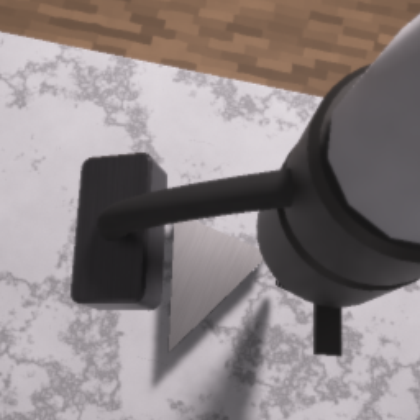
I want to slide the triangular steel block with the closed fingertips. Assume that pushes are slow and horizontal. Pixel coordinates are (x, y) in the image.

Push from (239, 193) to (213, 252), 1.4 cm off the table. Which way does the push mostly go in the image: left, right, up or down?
down

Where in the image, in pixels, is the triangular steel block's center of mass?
(203, 274)

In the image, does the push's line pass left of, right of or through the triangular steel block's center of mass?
Through it

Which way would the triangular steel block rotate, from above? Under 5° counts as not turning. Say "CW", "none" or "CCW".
none
